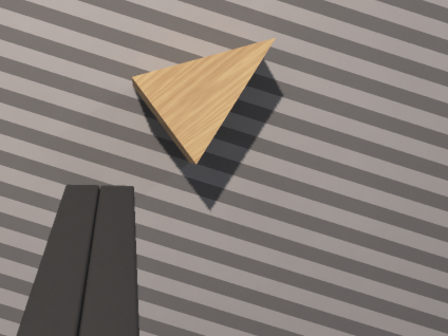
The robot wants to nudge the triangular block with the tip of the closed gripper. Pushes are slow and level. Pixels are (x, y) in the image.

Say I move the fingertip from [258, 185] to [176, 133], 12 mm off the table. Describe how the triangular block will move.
It slides, and turns clockwise by about 35° (seen from above).
